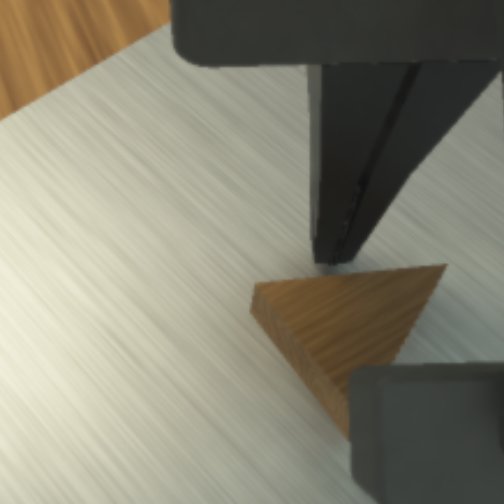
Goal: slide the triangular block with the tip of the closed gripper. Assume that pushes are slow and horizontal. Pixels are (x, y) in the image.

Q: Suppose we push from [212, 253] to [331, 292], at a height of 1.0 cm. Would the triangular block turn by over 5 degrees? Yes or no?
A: No
